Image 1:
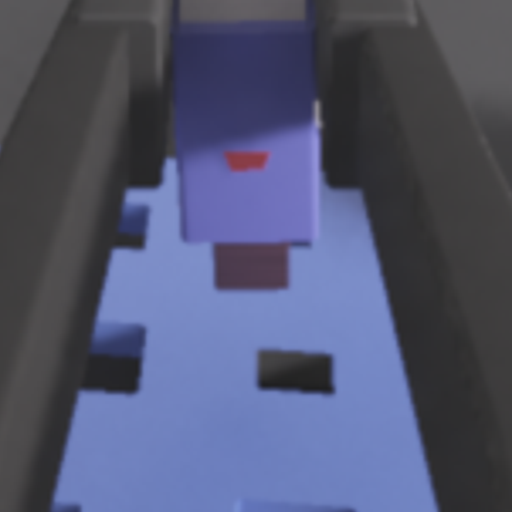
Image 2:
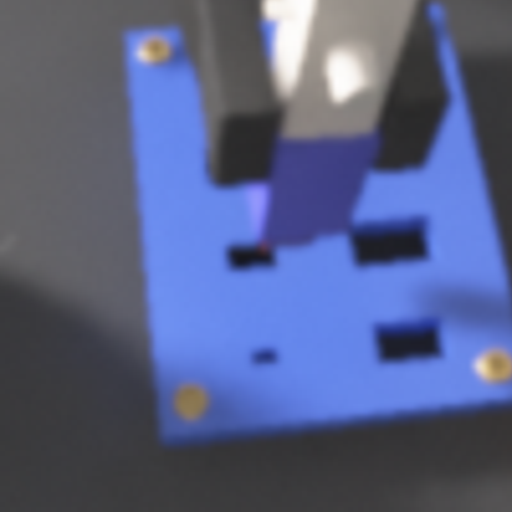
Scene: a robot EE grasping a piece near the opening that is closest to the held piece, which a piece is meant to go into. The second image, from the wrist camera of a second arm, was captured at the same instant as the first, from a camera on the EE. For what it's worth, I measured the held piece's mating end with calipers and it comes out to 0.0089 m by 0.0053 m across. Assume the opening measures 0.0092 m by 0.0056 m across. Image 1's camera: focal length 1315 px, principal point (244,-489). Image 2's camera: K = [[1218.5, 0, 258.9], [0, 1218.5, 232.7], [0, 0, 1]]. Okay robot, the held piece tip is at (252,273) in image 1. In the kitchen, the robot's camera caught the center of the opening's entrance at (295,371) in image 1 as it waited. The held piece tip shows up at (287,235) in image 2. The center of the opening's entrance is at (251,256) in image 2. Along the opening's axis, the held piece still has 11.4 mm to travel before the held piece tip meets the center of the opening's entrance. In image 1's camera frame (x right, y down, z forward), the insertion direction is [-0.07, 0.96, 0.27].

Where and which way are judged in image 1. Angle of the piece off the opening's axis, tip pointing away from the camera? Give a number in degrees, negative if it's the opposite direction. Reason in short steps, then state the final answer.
Tip at (252,273)
30 mm back along its center line: (245,58)
If it were straight, that would be at (271,57)
The difference has a component of 2.9 px closer to the camera
At about 5.94 px/mm, that's 2.9 / 5.94 = 0.5 mm
Its back end leans asin(0.5 / 30) = 1° that way, so its tip points farther from the camera
So: 1
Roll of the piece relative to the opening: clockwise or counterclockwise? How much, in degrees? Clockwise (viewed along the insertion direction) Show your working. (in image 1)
Across its tip, its midline runs from (216,273) to (288,272)
Matched to the opening, that would run from (216,273) to (288,273)
So it's rolled about 2° counterclockwise
So: 2° counterclockwise
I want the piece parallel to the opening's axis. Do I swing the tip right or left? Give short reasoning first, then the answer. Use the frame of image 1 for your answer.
Tip at (252,273)
30 mm back along its center line: (245,58)
If it were straight, that would be at (271,57)
The difference has a component of 25.5 px left
At about 8.98 px/mm, that's 25.5 / 8.98 = 2.8 mm
Its back end leans asin(2.8 / 30) = 5° that way, so its tip points right
So: left
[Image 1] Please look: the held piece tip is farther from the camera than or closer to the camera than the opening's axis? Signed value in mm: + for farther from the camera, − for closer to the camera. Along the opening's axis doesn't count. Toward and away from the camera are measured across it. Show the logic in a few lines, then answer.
Image 1: tip at (252,273), opening at (295,371)
Image 2: tip at (287,235), opening at (251,256)
Let g be the gap along the axis, d the offset away from image 1's camera, and s the offset to the right in image 1
s ≈ -6.1 mm
In image 1 it looks 8.9 mm out along the axis: 0.66 g + 0.75 d + 0.02 s = 8.9
In image 2 it looks 3.6 mm out along the axis: 0.45 g - 0.89 d - 0.05 s = 3.6
Solving: g = 11.4 mm, d = 2.0 mm
So: 2.0
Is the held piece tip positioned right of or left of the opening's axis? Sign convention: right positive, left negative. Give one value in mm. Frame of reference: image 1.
-6.1
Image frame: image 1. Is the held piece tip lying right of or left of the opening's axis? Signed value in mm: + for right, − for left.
-6.1
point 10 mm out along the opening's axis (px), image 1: (302,303)
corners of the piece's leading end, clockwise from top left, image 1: (216,256), (287,255), (288,290), (215,291)
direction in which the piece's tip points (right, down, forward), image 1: [0.03, 0.96, 0.27]
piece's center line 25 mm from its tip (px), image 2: (307,157)
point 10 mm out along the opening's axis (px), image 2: (251,230)
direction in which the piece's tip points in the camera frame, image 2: [-0.10, 0.48, 0.87]
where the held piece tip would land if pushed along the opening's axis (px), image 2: (285,264)
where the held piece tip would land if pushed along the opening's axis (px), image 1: (245,349)
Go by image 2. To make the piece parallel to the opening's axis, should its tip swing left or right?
right
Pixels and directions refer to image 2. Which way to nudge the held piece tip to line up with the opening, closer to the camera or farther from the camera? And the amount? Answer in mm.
1.5 mm farther
